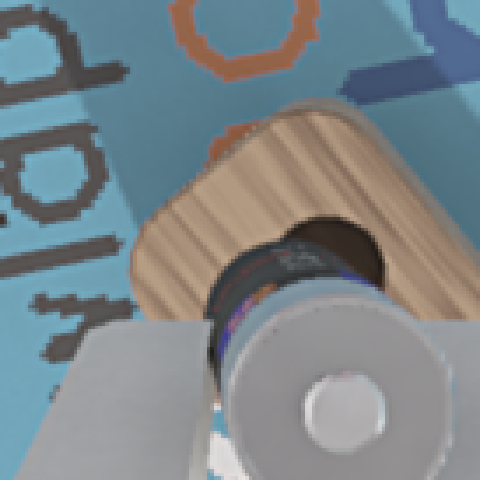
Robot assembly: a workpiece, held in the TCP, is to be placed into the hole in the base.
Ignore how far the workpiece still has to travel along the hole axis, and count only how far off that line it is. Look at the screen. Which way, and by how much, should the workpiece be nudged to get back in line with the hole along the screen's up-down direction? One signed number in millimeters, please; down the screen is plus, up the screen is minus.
+5.0 mm
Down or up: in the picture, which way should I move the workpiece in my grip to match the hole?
down
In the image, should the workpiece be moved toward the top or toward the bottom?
Bottom
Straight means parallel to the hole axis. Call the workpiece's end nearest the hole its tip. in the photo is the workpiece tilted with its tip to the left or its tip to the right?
left
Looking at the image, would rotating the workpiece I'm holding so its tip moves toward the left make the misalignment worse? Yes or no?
Yes
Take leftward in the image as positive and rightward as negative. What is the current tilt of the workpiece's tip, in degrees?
6°
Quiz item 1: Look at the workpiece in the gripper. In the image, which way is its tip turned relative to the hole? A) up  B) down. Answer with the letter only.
B
